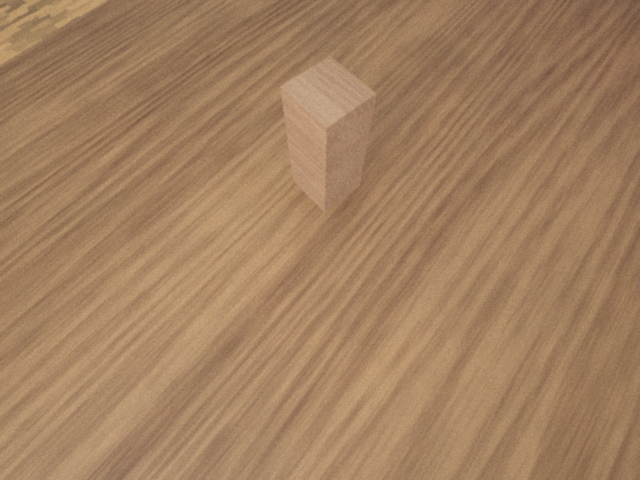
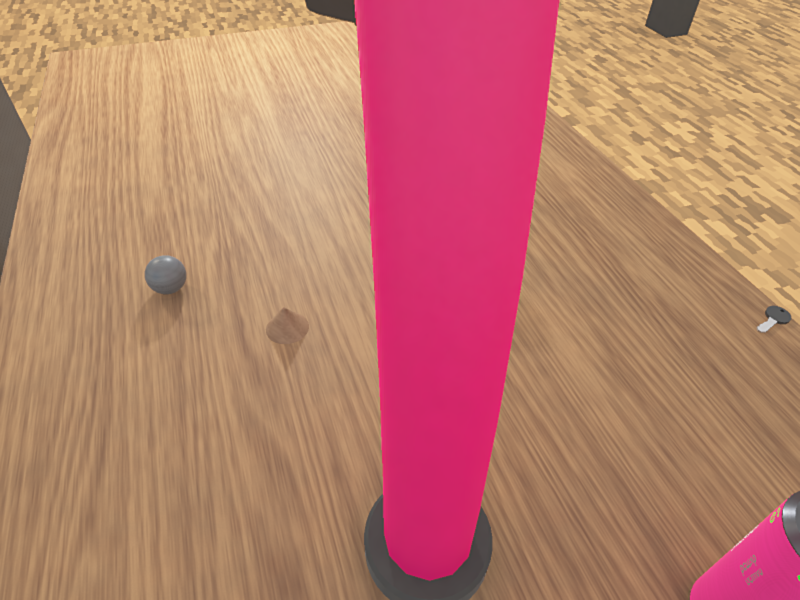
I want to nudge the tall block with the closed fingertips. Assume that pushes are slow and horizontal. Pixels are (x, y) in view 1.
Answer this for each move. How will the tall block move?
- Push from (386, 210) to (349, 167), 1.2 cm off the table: It slides, and turns counterclockwise by about 35° (seen from above).
